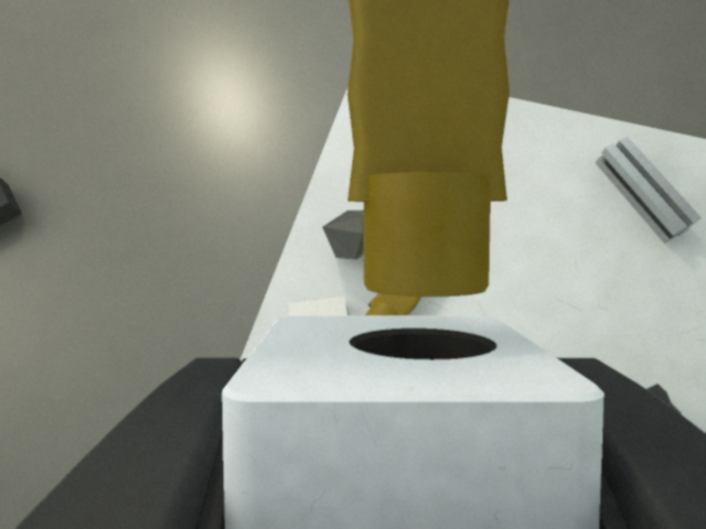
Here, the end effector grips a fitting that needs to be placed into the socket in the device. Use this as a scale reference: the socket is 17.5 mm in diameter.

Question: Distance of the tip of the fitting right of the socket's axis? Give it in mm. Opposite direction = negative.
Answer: 0.4
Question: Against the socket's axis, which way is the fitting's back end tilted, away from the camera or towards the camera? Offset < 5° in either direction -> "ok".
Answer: ok
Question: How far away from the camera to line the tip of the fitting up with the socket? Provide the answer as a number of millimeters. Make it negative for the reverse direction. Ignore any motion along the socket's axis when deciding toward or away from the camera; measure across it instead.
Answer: 0.0
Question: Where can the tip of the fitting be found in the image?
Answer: (425, 288)
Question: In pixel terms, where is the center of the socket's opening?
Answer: (421, 341)
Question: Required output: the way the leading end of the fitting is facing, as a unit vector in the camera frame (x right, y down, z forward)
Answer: [0.00, 1.00, 0.08]
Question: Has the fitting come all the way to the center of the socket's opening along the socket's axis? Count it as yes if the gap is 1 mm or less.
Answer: No
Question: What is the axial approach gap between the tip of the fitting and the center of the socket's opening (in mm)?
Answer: 6.9
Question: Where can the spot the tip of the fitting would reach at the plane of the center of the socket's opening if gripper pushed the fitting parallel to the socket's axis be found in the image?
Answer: (424, 342)
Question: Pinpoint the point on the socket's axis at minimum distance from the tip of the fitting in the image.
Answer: (422, 288)
